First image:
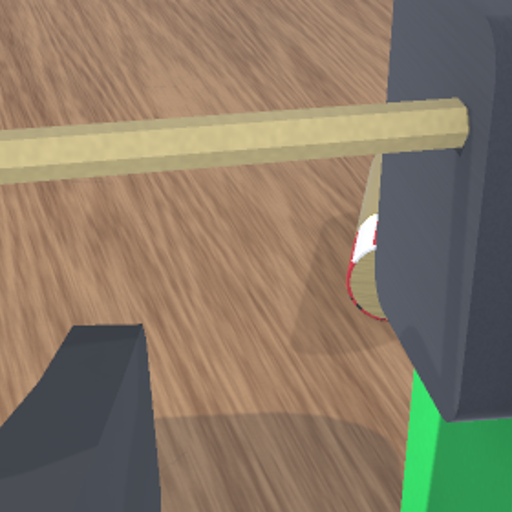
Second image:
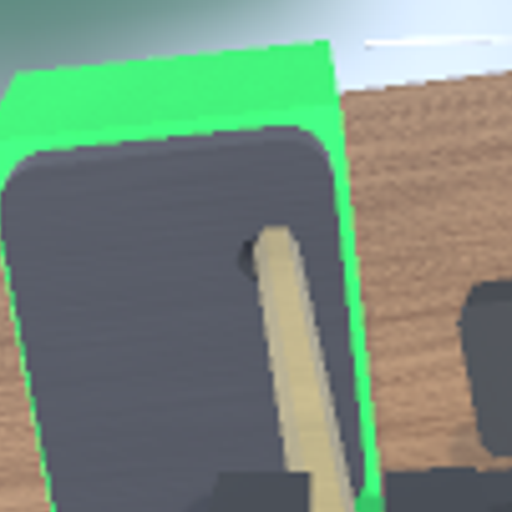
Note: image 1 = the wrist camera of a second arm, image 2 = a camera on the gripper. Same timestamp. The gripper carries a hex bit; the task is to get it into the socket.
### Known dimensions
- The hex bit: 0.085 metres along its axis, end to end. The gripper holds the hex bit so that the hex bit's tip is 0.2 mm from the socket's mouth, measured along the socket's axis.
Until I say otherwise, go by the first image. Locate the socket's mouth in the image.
(458, 130)

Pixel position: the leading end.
(462, 122)

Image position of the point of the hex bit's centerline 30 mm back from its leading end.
(99, 149)

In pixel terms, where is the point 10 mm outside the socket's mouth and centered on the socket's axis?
(343, 132)

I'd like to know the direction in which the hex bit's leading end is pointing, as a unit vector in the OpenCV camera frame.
[0.95, -0.13, 0.27]

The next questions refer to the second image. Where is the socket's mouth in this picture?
(260, 259)

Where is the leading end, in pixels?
(275, 245)

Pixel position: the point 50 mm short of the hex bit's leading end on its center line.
(319, 479)

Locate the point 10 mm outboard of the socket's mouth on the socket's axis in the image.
(260, 293)

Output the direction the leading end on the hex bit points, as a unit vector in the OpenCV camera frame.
[-0.11, -0.49, 0.86]

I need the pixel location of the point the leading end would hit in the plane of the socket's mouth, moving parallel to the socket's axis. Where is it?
(275, 244)

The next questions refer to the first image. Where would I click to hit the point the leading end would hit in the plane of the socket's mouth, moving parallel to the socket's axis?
(465, 122)

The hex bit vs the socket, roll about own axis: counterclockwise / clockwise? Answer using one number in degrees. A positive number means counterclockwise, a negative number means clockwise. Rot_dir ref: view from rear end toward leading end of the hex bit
-3

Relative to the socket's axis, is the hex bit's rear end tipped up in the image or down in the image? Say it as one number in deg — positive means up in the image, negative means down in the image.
-3

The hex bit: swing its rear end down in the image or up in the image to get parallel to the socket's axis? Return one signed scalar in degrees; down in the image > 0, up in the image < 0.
-3

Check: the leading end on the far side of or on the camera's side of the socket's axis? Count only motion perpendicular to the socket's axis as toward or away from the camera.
camera's side

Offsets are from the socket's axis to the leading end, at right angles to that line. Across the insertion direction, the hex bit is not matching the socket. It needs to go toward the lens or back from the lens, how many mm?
Back from the lens, 1.9 mm.

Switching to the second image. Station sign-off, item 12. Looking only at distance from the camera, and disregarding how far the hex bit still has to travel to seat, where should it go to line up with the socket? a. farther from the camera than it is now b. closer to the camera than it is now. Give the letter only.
a

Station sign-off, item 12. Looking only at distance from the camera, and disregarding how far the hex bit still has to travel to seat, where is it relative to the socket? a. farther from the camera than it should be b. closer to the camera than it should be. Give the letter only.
b

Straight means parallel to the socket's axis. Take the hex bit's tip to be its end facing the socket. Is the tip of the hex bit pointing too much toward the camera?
Yes

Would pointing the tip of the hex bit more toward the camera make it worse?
Yes
